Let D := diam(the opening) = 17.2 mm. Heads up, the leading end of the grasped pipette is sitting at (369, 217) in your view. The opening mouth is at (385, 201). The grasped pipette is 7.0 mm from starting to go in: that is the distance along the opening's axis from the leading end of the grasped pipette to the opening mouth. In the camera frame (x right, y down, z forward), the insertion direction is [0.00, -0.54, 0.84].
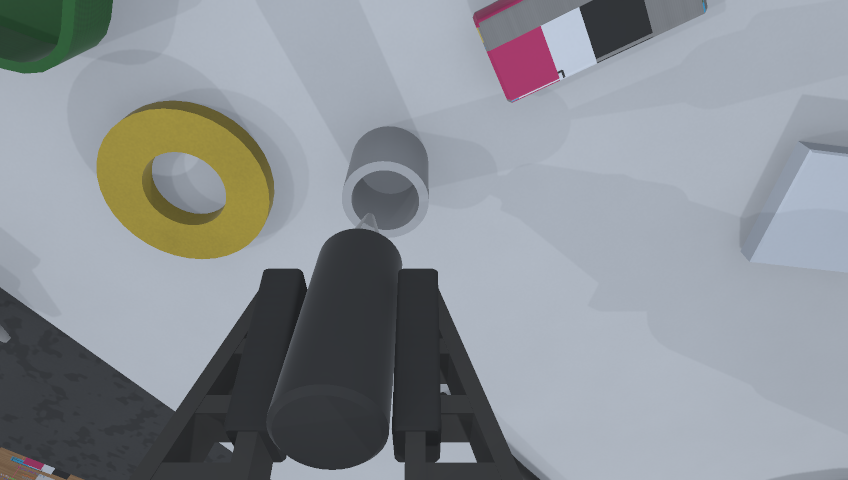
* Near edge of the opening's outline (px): (389, 170)
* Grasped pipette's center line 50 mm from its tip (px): (341, 360)
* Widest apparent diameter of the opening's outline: 68 px
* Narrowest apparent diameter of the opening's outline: 59 px
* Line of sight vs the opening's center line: 28.9°
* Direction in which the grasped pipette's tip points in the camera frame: [0.01, -0.51, 0.86]
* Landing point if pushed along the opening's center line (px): (372, 203)
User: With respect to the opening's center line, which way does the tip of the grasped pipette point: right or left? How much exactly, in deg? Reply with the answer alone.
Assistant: Right, 0.9°
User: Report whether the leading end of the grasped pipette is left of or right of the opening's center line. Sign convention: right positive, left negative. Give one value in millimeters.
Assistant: -3.2
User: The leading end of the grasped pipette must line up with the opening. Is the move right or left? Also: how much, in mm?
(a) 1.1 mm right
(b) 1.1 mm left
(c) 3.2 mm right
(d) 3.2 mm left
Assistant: c
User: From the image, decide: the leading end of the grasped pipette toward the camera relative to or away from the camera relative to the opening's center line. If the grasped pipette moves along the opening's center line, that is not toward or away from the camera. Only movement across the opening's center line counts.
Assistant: Away
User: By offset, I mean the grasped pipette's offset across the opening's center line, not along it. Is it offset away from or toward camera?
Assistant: Away
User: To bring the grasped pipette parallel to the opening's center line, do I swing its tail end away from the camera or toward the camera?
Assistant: Away
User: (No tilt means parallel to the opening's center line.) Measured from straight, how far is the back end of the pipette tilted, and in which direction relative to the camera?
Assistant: 1.7°, toward the camera
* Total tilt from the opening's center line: 2.0°
